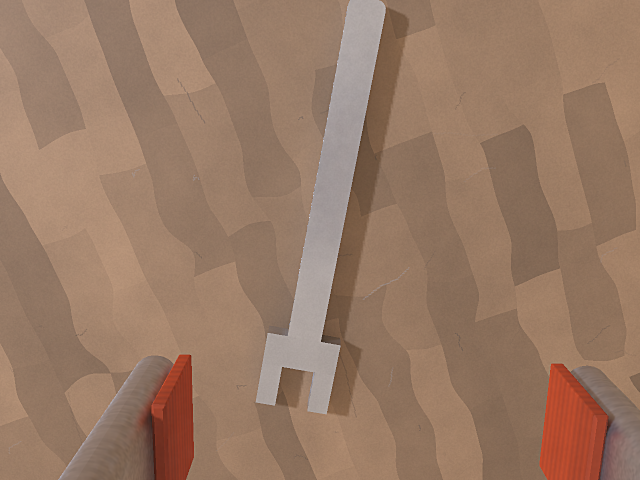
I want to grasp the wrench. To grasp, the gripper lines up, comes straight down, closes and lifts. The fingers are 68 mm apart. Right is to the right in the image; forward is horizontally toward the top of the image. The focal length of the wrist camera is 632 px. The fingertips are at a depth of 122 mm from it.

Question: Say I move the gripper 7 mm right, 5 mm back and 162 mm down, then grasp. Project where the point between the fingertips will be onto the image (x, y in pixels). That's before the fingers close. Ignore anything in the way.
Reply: (360, 241)

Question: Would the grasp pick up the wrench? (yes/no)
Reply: yes

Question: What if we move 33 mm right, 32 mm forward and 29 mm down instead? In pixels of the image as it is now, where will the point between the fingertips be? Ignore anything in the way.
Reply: (507, 221)

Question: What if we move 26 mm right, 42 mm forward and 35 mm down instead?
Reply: (473, 171)

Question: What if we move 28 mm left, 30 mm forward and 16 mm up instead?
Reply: (204, 286)

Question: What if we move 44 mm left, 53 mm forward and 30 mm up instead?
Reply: (48, 152)

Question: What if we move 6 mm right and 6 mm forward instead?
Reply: (399, 382)

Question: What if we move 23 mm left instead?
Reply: (252, 410)

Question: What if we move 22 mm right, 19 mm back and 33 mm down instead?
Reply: (447, 413)
